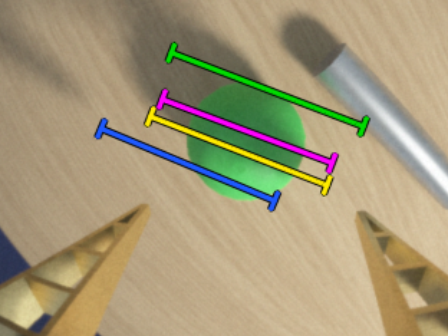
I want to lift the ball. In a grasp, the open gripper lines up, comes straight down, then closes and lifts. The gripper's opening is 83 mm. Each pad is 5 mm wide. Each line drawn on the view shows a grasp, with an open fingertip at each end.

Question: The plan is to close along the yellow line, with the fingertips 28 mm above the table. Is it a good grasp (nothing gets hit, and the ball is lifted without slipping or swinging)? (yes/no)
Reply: yes
